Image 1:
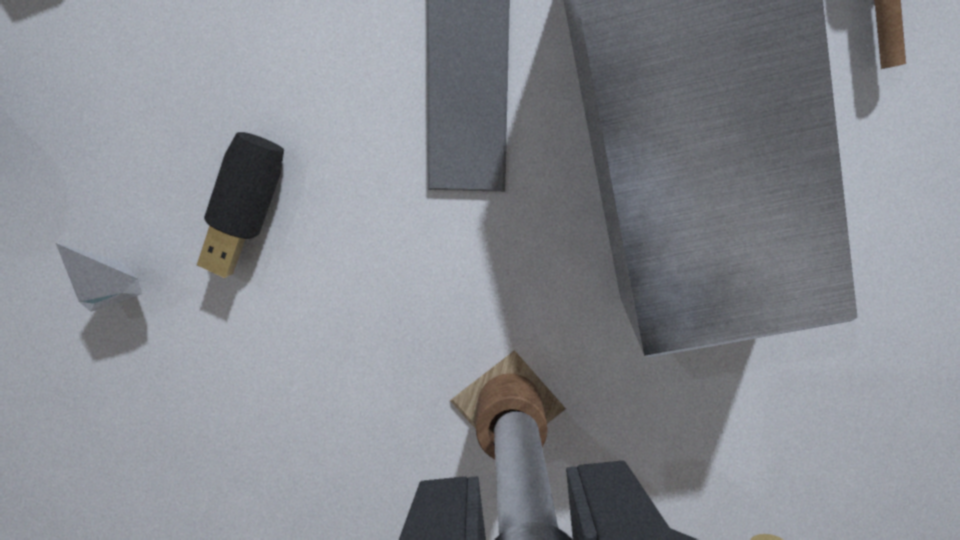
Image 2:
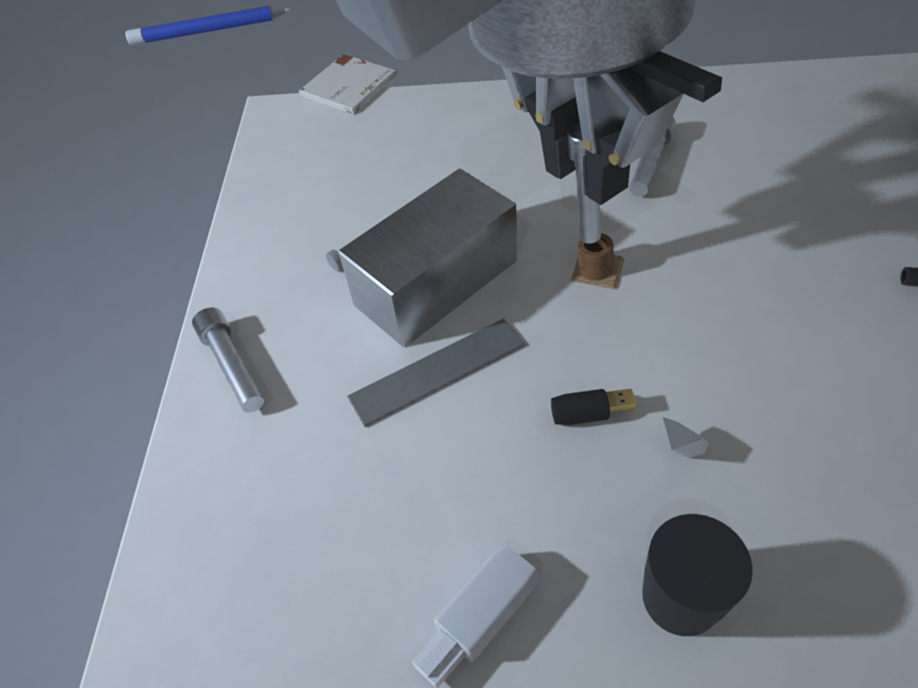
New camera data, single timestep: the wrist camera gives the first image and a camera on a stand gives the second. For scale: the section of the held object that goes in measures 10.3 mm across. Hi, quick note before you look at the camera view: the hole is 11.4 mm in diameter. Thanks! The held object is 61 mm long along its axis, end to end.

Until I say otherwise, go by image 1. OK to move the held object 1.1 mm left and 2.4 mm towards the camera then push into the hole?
No. That move goes the wrong way. Shift the held object 1.1 mm left and 2.4 mm away from the camera. Then slide it straight in.
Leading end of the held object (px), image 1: (516, 432)
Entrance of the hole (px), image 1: (511, 431)
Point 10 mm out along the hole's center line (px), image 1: (512, 449)
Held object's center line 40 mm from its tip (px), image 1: (528, 532)
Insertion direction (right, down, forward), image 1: [0.02, -0.17, 0.98]
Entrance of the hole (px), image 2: (595, 244)
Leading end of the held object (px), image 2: (589, 236)
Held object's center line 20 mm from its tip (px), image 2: (588, 204)
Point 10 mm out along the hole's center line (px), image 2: (594, 229)
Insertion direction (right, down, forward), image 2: [0.16, 0.62, 0.77]
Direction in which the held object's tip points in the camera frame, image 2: [0.17, 0.63, 0.76]
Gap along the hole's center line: 6.4 mm
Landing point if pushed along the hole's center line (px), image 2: (590, 245)
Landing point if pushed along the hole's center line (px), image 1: (515, 421)
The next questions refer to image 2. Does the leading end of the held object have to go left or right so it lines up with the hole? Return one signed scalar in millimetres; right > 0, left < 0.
2.5
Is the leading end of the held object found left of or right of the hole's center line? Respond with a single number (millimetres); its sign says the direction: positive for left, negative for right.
2.5
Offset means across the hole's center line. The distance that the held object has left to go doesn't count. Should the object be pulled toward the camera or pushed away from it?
pushed
